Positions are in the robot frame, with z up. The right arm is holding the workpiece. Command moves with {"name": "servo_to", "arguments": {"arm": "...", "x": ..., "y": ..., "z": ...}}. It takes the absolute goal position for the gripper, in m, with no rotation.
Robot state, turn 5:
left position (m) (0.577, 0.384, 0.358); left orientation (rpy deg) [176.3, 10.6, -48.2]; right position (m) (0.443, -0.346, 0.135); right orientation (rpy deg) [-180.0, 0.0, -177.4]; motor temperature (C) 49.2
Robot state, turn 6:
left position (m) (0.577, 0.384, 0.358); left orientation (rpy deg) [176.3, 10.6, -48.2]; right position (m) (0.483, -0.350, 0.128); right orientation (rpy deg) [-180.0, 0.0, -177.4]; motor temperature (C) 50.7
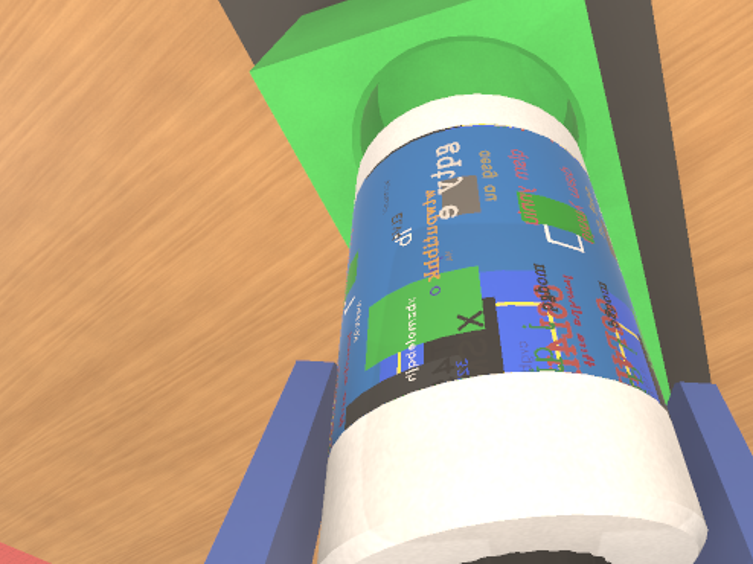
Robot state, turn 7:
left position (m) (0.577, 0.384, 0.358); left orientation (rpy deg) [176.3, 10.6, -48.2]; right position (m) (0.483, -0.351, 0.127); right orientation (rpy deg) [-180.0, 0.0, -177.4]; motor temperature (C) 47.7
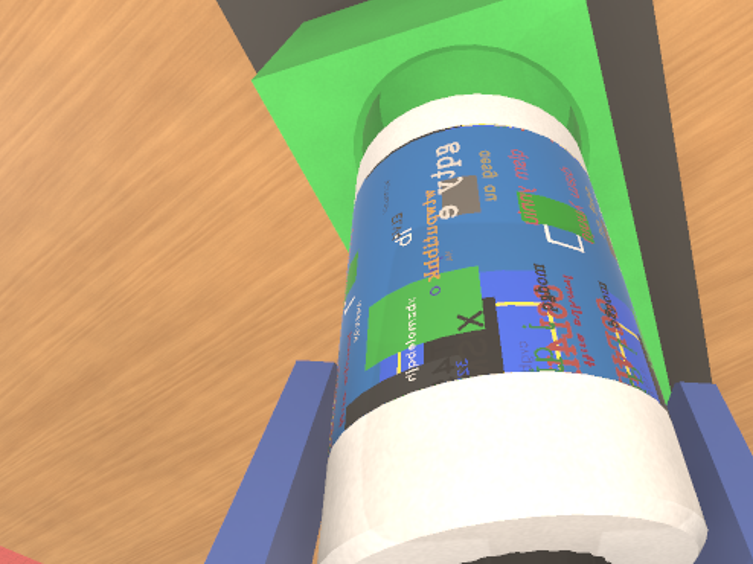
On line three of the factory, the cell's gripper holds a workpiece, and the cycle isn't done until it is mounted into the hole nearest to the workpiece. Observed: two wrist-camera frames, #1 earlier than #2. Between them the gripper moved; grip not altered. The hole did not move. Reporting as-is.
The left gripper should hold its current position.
{"name": "servo_to", "arguments": {"arm": "left", "x": 0.577, "y": 0.384, "z": 0.358}}
